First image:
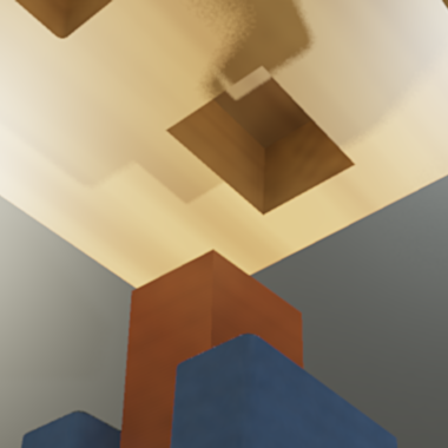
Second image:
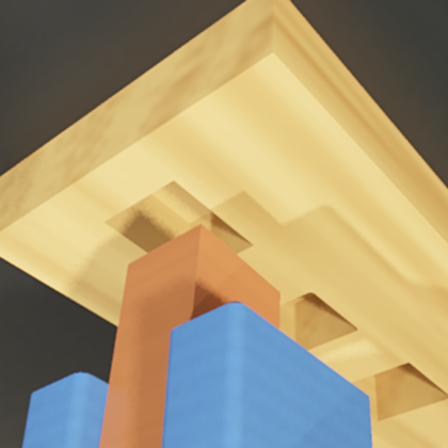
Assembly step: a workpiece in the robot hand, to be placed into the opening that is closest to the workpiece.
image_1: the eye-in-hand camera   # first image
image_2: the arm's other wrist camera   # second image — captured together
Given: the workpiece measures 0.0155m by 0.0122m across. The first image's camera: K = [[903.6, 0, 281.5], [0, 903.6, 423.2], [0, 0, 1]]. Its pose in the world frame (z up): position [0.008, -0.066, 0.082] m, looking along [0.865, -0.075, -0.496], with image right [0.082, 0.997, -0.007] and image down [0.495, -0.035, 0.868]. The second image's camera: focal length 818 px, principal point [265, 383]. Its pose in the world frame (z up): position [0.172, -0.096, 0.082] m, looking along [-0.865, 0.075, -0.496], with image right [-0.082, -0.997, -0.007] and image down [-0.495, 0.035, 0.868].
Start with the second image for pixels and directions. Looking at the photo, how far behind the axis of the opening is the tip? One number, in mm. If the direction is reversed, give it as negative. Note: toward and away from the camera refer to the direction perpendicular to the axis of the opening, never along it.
-9.6
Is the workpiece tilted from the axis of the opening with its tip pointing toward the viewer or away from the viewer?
Away
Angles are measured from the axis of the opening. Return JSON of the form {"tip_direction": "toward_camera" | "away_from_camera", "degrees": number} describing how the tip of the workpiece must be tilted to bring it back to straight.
{"tip_direction": "toward_camera", "degrees": 3}
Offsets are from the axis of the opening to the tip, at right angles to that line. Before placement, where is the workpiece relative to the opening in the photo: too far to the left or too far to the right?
It's too far to the right.
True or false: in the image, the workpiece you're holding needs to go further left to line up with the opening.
True
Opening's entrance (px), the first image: [262, 147]
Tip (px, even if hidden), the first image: [218, 298]
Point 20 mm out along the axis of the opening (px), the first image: [259, 287]
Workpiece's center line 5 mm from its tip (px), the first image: [217, 336]
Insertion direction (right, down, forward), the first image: [0.01, -0.87, 0.50]
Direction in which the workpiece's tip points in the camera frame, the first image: [-0.01, -0.90, 0.44]
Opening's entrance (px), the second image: [180, 234]
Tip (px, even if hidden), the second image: [205, 275]
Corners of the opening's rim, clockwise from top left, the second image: [103, 222], [173, 180], [254, 245], [185, 279]
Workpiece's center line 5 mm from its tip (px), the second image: [203, 306]
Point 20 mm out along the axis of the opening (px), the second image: [171, 350]
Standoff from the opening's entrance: 14.5 mm
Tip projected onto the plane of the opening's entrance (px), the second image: [210, 190]
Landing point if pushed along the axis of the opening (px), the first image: [223, 204]
